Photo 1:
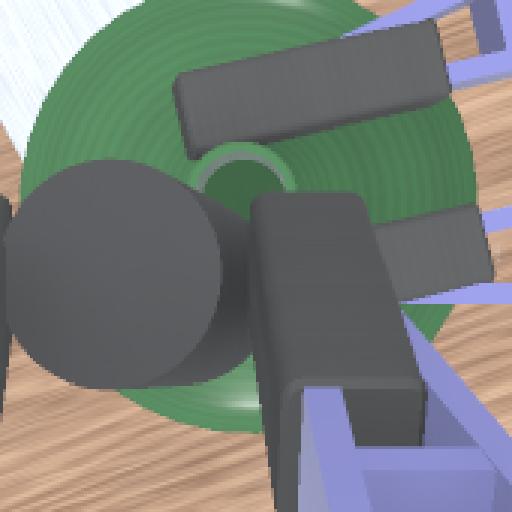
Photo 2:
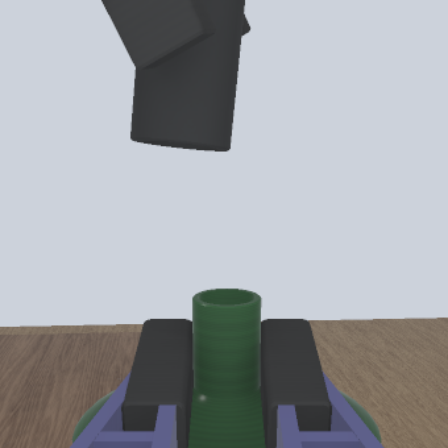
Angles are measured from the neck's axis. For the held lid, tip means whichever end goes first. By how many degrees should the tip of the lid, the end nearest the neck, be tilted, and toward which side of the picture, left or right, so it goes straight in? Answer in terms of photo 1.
8° to the left
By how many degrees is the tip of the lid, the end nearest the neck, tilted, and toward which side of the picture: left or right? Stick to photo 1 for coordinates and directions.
8° to the right
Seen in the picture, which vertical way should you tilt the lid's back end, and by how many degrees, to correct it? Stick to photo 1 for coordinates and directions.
Down, 4°
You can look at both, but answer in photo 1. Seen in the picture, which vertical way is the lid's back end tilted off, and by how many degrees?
Up, 4°
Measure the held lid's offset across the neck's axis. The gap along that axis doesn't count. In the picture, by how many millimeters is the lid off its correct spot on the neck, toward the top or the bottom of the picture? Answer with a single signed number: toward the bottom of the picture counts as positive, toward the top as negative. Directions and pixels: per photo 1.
+10.0 mm
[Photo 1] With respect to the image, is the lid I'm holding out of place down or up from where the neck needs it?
down
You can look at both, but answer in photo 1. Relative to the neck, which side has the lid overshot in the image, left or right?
Left
